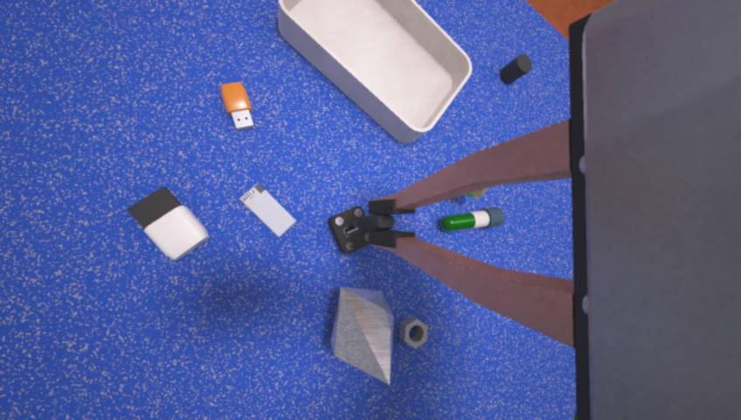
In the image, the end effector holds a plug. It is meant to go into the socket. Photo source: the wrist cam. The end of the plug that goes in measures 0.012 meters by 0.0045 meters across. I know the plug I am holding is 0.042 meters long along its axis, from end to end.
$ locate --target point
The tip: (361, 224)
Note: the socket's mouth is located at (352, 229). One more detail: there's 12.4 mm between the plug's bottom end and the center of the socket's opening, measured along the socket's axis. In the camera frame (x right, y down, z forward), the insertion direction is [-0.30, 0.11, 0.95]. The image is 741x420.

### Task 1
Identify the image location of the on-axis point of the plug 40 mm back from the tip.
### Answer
(385, 221)
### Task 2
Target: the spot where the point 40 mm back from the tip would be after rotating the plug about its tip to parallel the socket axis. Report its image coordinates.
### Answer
(380, 220)
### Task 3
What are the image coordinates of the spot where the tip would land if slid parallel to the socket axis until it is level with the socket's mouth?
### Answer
(356, 224)
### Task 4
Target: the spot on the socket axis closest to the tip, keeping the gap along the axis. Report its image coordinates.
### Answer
(357, 228)
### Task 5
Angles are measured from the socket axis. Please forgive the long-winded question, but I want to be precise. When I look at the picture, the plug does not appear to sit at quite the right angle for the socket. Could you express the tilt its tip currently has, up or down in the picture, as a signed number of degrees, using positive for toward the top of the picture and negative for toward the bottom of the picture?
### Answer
+2°
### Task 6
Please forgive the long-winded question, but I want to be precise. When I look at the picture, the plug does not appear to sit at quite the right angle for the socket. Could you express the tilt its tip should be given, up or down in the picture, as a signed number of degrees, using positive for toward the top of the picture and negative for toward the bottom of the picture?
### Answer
-2°
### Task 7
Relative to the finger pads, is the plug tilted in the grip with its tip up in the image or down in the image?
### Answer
Down
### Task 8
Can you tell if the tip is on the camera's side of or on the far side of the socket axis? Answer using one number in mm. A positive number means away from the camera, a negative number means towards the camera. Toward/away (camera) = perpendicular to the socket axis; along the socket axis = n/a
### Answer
3.3
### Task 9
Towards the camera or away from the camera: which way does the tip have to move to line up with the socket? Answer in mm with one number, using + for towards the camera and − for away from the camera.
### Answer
3.3
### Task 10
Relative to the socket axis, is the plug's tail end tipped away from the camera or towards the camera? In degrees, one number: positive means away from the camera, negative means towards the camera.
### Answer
4
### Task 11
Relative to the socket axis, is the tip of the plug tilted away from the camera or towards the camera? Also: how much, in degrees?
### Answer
Towards, 4 degrees
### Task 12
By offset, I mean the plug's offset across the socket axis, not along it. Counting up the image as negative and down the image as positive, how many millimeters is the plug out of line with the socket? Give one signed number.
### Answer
-2.9 mm
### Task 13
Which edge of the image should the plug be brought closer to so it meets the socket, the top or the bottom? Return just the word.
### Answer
bottom
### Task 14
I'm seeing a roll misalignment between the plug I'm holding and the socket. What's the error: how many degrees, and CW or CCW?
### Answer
22° CW
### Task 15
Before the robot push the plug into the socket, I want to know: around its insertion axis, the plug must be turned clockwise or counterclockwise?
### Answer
Counterclockwise
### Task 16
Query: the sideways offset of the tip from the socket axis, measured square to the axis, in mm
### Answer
4.4 mm
